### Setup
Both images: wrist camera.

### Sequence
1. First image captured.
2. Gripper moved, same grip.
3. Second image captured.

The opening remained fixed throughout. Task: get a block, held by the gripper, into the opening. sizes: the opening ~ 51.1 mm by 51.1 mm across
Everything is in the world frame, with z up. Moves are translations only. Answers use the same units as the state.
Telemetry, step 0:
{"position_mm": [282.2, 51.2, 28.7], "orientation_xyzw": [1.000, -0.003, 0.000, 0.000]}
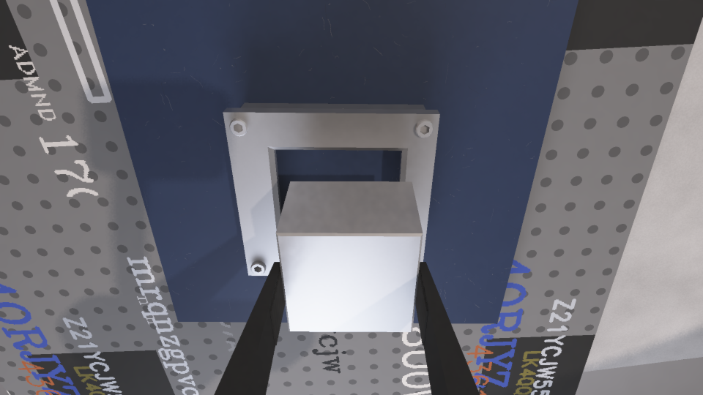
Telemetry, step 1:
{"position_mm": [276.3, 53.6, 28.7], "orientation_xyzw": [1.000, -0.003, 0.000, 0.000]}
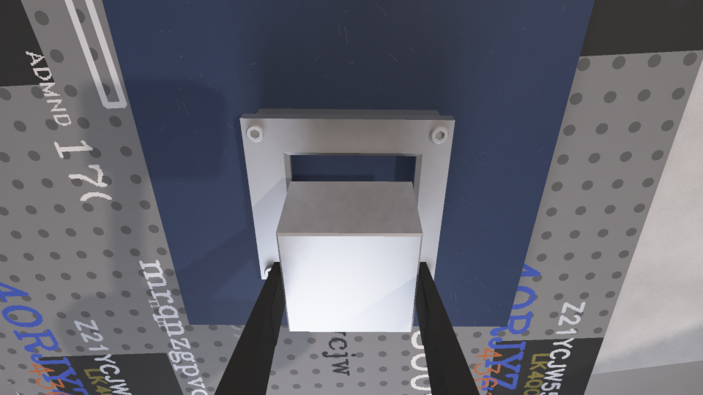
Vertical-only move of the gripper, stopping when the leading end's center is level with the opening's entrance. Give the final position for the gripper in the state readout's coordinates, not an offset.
[276.3, 53.6, 17.8]
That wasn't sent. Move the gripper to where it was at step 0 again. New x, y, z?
[282.2, 51.2, 28.7]
